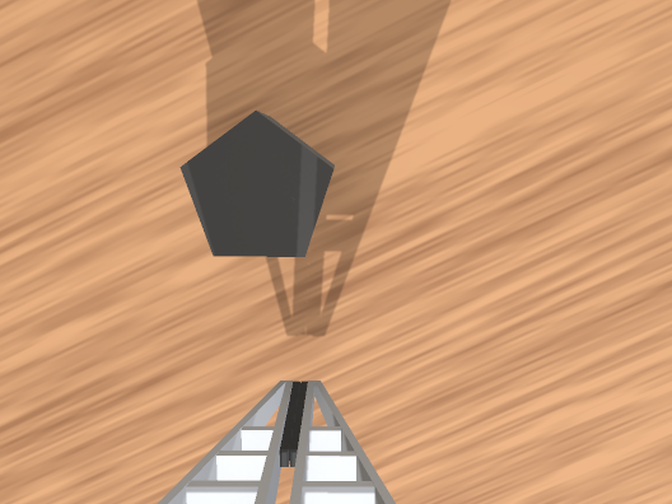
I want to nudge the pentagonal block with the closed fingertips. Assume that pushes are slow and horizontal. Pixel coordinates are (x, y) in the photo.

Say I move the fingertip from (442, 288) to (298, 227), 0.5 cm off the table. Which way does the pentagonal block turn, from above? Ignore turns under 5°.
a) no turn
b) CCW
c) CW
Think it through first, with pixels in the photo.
In the photo, it goes mostly left.
The center of mass is at (265, 188). Projected to the push's height, it's at (269, 186).
The push's line passes below the center of mass.
Pushing left, below the center of mass, turns it clockwise.
Answer: c
